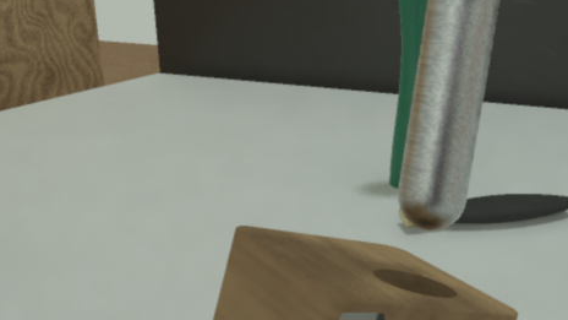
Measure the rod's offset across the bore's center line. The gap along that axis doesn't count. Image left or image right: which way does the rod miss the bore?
Image left
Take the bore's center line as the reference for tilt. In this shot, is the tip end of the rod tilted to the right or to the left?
It's tilted to the right.
